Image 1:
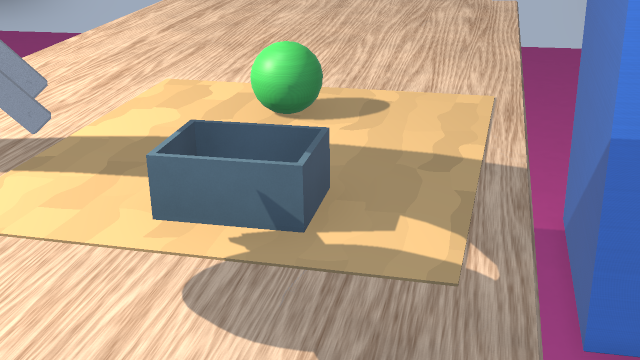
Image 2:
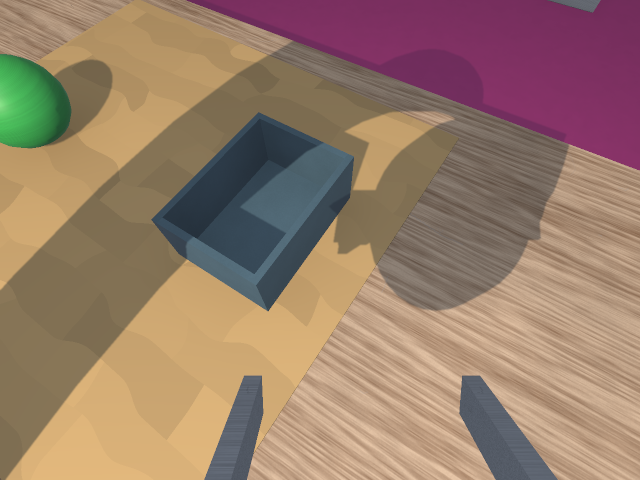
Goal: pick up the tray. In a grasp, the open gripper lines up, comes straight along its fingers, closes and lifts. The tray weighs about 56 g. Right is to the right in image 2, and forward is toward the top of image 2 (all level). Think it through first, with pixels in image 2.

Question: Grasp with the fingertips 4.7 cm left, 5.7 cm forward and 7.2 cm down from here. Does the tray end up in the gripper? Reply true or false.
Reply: Open fingertips: (203, 292) and (306, 292)
Their height above the table: 1.3 cm
Way in: clear.
The fingers overlap it by 1.6 cm from their tips.
They meet a corner or a slope.
That's too steep for friction to hold.
Answer: false
